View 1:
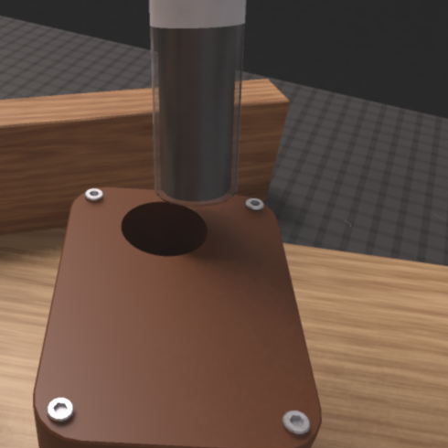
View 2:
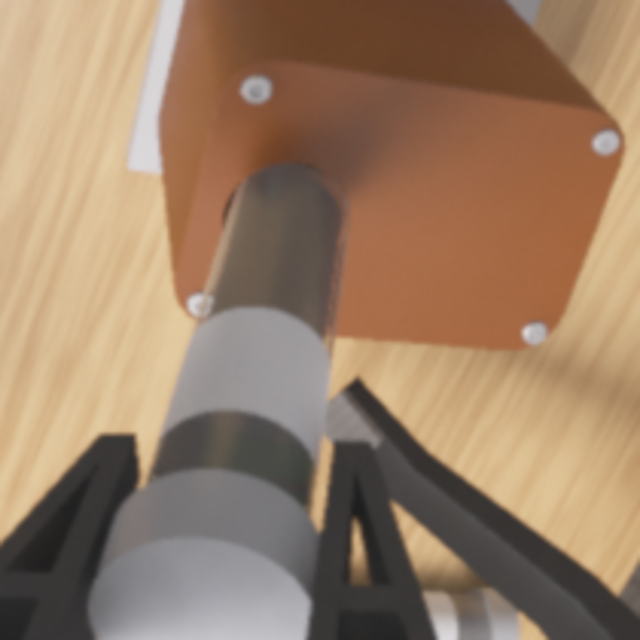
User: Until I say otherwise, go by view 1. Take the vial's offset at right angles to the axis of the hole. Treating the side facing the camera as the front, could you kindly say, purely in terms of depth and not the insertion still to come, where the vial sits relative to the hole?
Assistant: Behind it

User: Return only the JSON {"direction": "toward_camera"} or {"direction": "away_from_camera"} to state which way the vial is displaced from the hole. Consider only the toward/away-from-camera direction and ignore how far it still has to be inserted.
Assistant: {"direction": "away_from_camera"}

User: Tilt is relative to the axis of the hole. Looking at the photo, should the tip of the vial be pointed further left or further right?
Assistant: It should be pointed further left.

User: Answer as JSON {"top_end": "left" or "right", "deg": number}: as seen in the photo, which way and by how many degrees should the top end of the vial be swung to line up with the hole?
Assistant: {"top_end": "right", "deg": 7}

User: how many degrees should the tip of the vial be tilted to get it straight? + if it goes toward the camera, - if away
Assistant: -15°

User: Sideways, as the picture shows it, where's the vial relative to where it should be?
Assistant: Too far right
